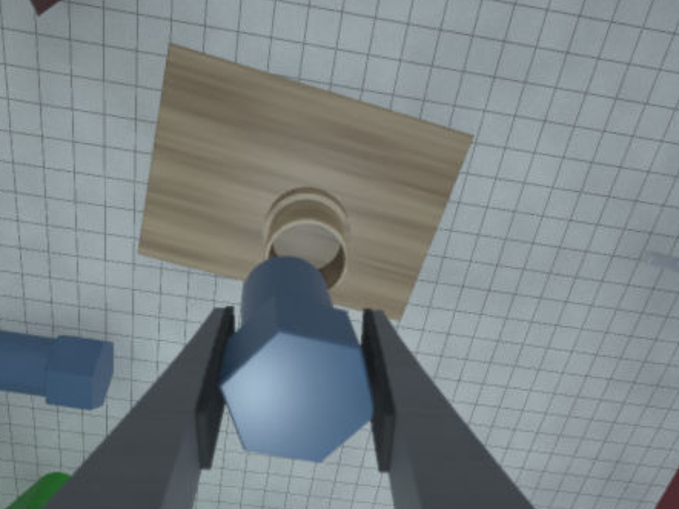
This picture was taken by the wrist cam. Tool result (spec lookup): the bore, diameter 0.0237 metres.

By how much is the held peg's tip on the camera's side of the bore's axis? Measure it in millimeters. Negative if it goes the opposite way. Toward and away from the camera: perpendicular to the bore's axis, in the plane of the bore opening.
-0.7
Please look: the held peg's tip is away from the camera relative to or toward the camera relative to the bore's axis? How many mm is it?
away, 0.7 mm
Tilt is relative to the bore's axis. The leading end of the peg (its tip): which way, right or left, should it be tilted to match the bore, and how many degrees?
Right, 5°
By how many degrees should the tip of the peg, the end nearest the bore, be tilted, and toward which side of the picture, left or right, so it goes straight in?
5° to the right
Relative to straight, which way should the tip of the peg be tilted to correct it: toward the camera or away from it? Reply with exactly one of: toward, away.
toward
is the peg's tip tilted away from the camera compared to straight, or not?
yes
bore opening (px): [306, 260]
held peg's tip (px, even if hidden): [284, 294]
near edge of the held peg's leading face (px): [285, 260]
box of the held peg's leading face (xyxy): [250, 261, 318, 325]
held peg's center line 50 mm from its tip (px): [298, 391]
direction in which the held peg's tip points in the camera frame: [-0.09, -0.41, 0.91]
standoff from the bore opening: 24.1 mm
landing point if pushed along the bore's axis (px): [287, 262]
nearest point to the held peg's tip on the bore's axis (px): [306, 292]
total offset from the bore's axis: 5.9 mm
